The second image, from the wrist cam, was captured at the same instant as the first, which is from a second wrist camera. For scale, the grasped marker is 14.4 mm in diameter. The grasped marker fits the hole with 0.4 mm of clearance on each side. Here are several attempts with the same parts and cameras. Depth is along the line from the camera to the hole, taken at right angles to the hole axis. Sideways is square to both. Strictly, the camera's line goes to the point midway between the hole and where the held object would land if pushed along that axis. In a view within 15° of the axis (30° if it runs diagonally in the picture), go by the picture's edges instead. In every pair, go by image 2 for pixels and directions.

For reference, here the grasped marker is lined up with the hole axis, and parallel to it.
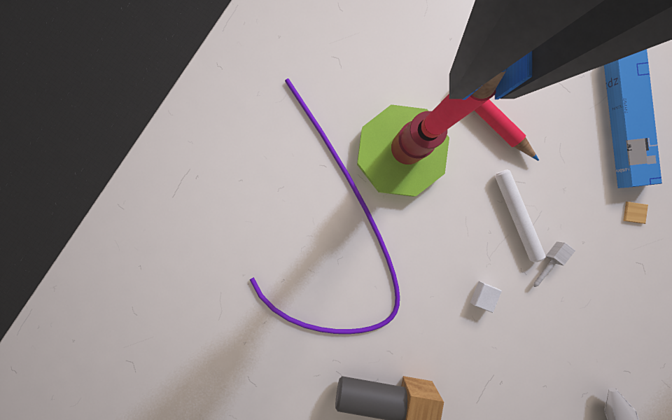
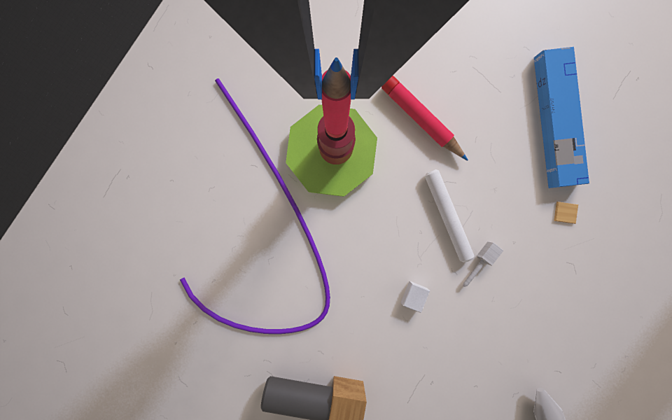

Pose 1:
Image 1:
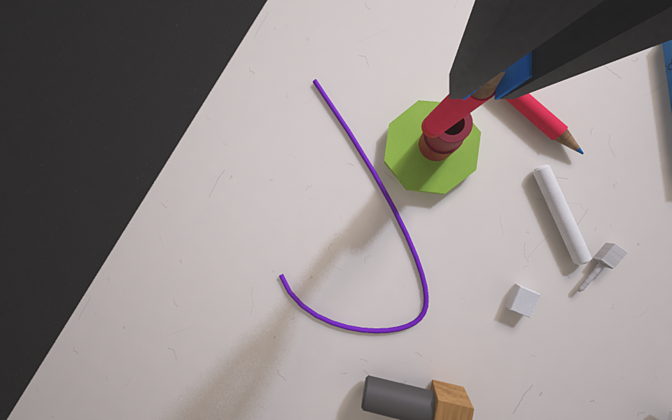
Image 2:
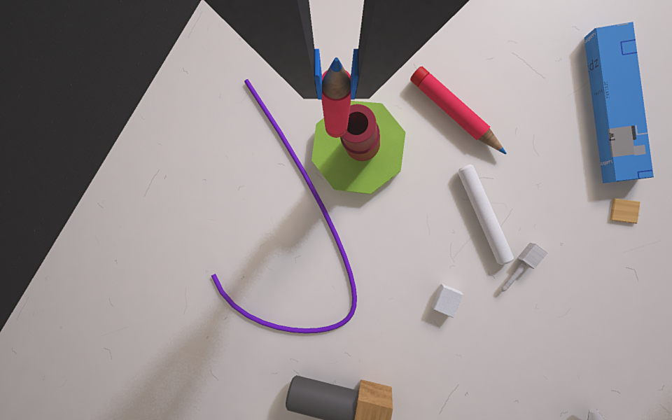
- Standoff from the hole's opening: 1.0 mm

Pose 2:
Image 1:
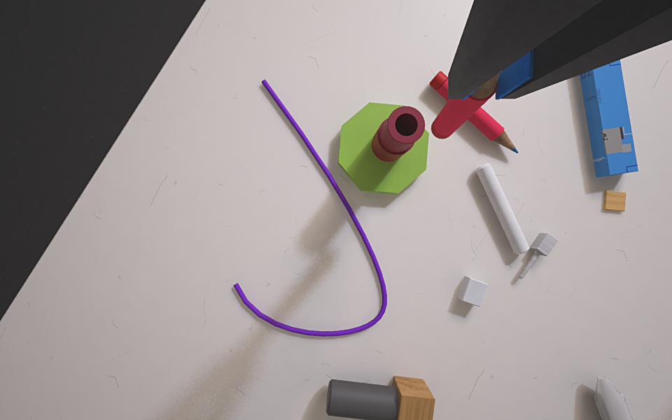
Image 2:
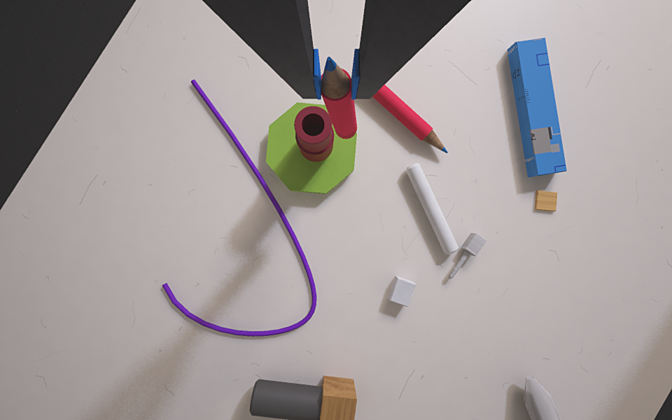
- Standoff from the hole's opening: 6.7 mm

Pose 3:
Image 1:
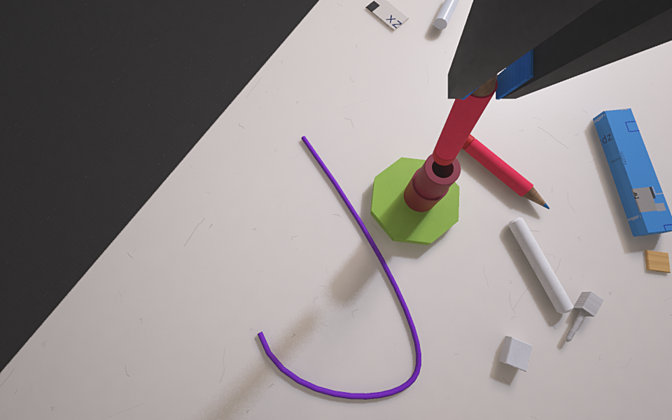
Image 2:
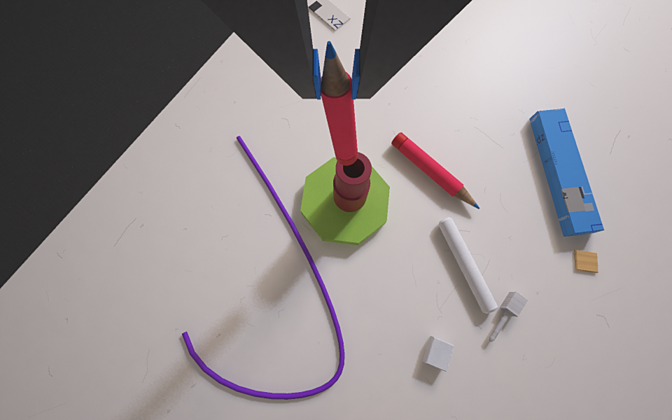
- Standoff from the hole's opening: 19.9 mm

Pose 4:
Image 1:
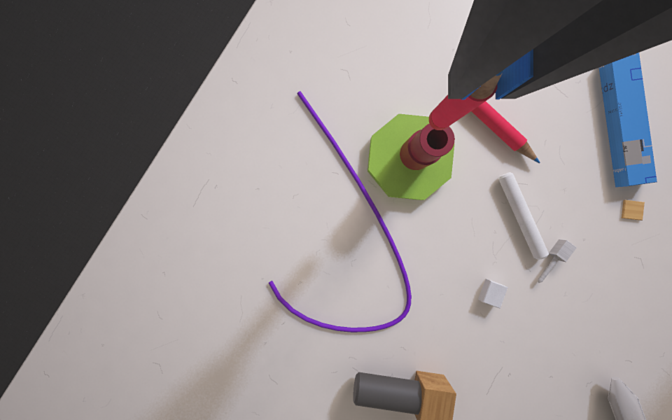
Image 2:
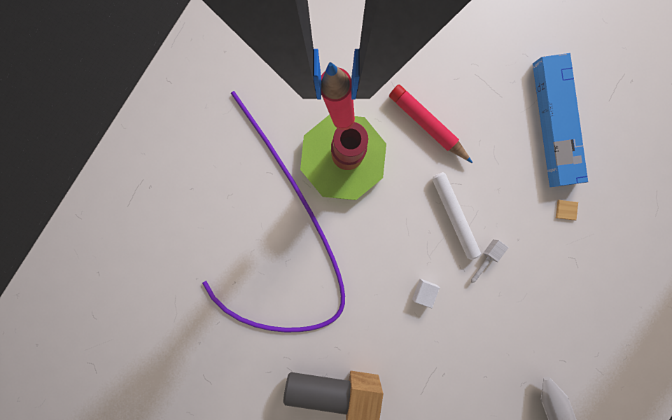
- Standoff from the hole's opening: 23.7 mm

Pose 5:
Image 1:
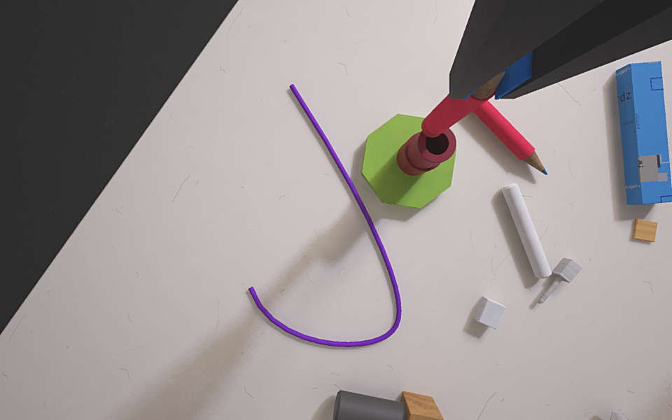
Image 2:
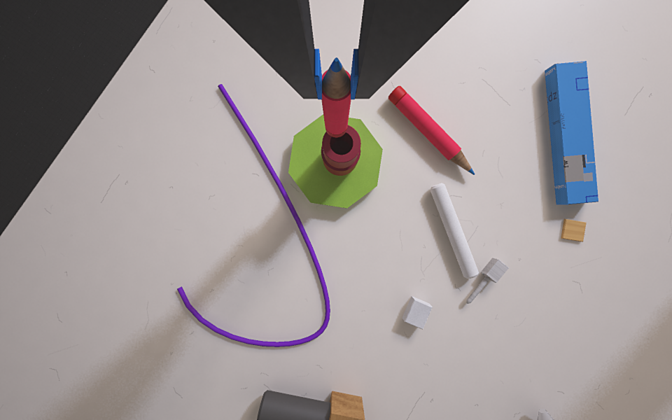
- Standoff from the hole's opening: 0.2 mm
